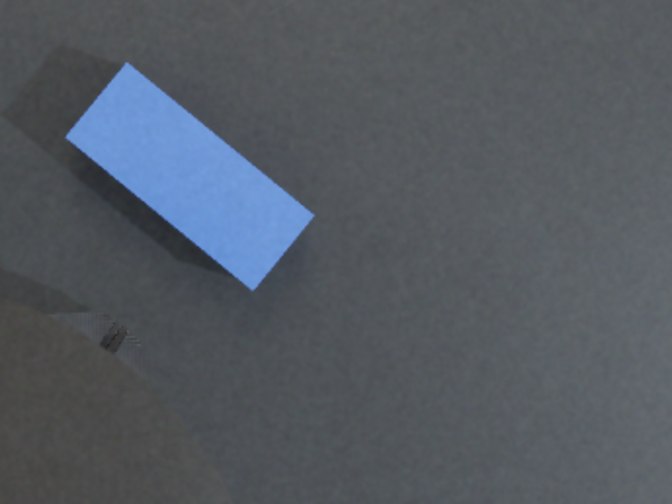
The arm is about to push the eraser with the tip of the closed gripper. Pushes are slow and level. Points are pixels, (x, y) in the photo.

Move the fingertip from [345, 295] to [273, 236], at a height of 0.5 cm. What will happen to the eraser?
It slides along with almost no turn.
